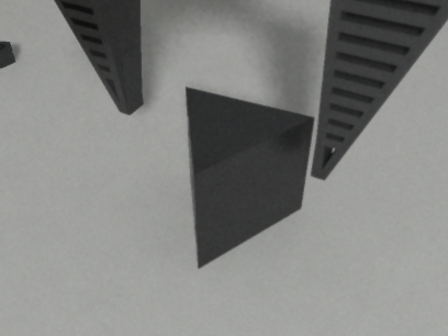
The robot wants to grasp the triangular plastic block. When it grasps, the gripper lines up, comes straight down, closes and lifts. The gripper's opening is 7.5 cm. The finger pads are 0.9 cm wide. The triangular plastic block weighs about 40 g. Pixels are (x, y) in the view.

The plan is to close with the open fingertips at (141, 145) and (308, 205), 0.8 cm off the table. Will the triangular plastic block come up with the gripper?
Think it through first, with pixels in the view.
Way in: clear.
The fingers overlap it by 3.5 cm from their tips.
Width at the pads: 4.5 cm
Once gripped, the pads press on it head-on.
Weight: about 40 g
Center of mass: (230, 172), 1.3 cm horizontally from the middle of where it's gripped
The pads can hold that.
Answer: Yes.
